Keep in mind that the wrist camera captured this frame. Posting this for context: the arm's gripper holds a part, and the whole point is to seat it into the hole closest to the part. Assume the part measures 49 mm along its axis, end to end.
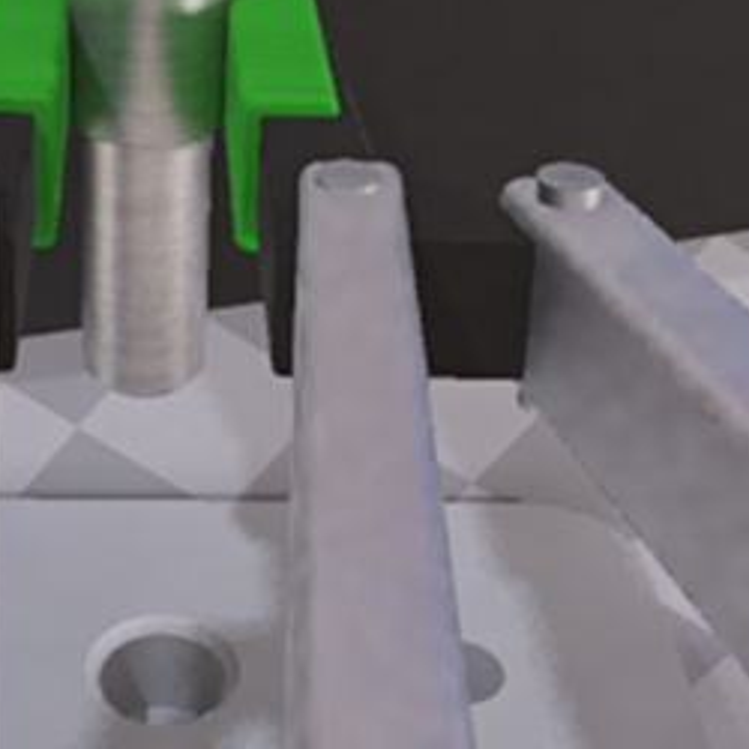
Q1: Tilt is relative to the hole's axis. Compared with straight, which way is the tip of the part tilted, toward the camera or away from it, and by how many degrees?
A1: Toward the camera, 4°

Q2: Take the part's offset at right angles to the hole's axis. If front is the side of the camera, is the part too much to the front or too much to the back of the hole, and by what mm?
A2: Too much to the back, 8.2 mm.

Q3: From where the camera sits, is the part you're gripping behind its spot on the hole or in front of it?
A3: Behind

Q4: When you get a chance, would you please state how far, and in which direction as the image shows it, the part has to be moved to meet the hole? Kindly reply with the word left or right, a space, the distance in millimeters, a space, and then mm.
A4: right 2.1 mm

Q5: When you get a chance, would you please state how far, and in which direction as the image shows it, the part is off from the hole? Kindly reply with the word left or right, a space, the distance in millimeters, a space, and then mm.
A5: left 2.1 mm

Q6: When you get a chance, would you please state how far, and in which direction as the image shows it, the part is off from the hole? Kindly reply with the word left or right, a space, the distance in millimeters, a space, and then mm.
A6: left 2.1 mm
